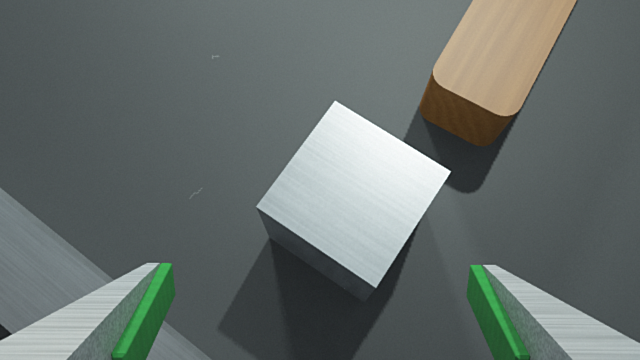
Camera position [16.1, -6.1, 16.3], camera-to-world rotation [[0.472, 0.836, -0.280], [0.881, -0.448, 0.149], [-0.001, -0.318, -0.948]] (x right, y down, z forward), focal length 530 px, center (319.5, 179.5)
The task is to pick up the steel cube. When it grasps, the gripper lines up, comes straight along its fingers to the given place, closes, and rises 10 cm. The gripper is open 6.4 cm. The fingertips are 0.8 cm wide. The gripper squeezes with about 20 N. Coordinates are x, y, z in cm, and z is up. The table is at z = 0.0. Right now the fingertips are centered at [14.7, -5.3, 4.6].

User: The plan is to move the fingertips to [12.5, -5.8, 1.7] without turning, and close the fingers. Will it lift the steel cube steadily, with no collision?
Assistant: No.

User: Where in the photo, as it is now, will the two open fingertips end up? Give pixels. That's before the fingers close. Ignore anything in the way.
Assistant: [153, 230] and [382, 231]

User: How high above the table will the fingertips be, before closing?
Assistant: 1.7 cm

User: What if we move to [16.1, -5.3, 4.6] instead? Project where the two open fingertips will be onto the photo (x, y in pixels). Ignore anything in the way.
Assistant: [200, 337] and [504, 339]
